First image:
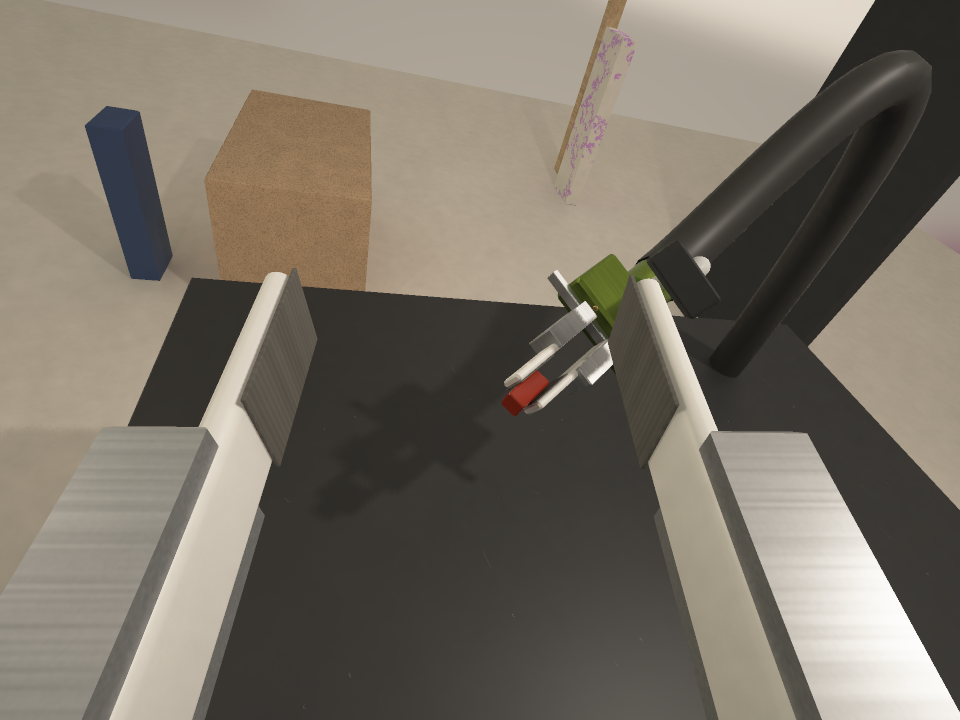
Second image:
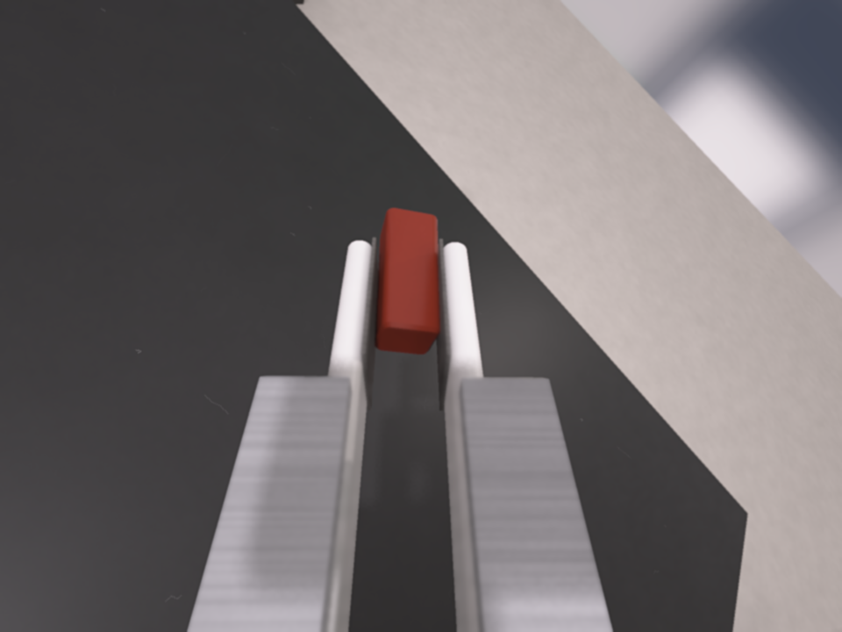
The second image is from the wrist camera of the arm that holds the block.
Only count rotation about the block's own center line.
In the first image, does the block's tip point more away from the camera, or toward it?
Toward
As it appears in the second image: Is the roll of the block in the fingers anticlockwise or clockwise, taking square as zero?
Clockwise
